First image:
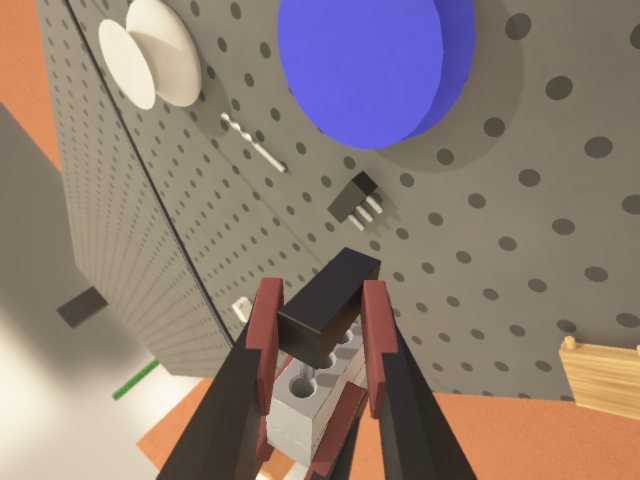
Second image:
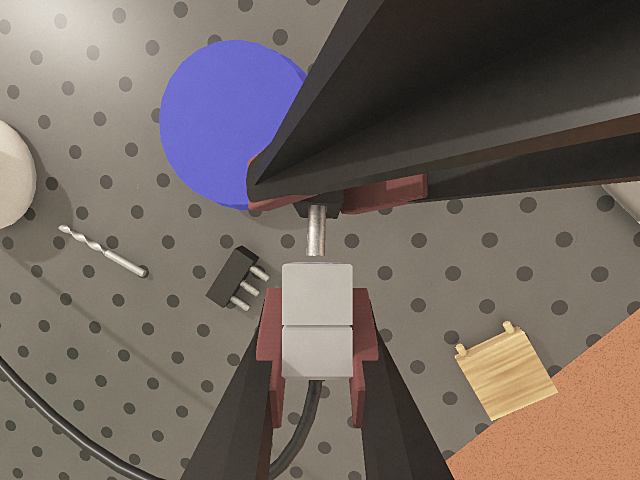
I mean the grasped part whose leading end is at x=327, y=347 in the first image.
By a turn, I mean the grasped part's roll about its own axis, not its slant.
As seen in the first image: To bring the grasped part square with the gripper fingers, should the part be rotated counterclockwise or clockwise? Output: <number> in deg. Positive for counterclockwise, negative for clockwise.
+30
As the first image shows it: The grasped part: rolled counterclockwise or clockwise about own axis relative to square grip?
clockwise
